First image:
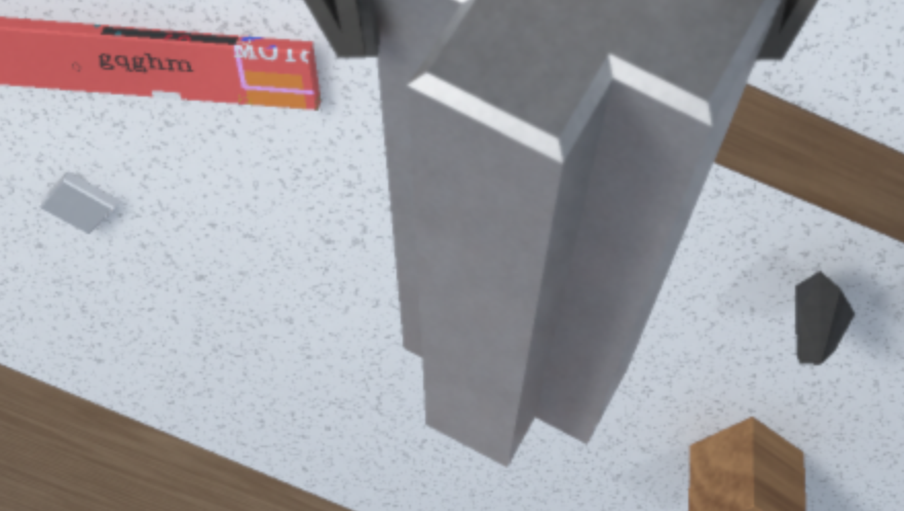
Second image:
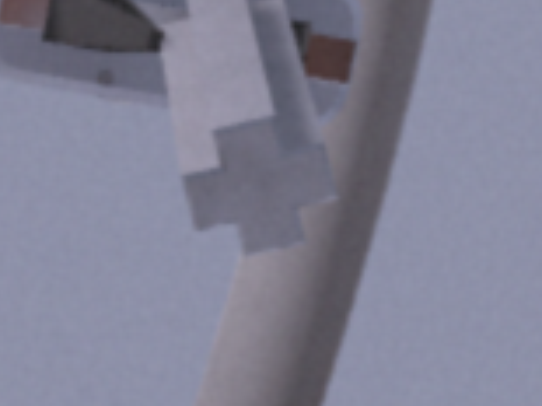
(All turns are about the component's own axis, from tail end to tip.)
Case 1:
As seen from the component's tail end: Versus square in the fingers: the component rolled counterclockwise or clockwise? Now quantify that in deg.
27° clockwise
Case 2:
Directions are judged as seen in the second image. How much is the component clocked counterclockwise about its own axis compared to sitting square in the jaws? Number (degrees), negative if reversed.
+27
